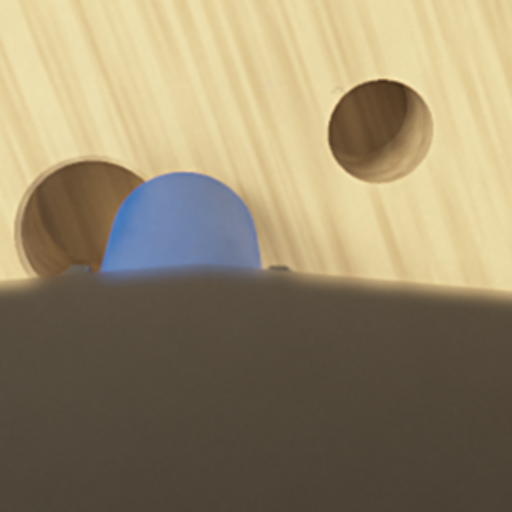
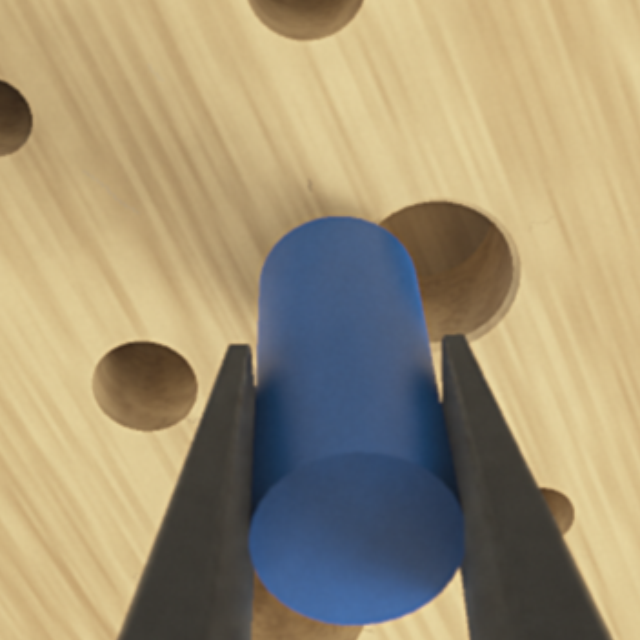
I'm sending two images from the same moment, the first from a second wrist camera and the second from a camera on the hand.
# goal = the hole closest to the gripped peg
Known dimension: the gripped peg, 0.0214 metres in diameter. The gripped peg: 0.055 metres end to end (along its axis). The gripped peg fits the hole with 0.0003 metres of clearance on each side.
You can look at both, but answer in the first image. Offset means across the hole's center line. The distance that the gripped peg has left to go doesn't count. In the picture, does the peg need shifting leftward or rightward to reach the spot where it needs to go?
It needs shifting leftward.

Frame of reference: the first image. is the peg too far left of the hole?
no
